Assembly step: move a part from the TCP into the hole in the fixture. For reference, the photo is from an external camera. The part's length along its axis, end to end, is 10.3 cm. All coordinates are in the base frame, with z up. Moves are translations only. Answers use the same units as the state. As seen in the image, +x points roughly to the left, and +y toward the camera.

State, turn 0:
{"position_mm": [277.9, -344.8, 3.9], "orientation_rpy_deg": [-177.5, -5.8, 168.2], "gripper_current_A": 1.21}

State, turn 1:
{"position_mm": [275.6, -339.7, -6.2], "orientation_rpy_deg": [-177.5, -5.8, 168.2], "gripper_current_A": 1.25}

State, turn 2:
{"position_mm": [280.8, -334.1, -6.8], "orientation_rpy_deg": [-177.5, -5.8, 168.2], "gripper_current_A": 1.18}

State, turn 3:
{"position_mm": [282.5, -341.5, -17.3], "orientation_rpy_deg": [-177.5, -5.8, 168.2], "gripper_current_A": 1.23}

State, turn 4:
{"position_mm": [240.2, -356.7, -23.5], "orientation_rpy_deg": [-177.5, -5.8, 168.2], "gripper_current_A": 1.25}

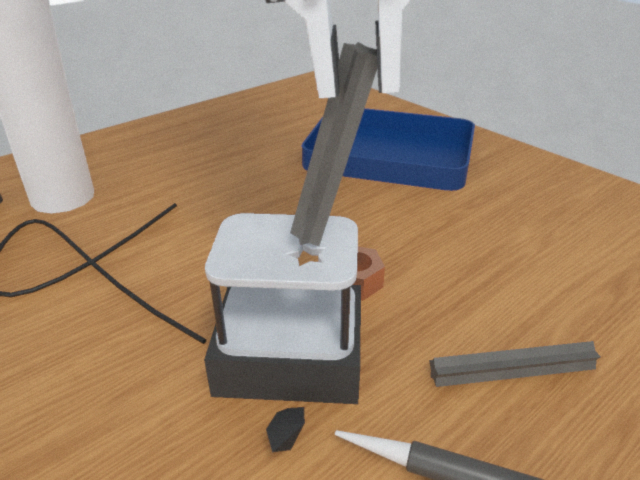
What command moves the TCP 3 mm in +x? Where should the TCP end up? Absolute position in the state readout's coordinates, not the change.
[243.2, -356.7, -23.5]
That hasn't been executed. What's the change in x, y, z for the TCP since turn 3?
[-42.3, -15.2, -6.2]
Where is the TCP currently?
[240.2, -356.7, -23.5]
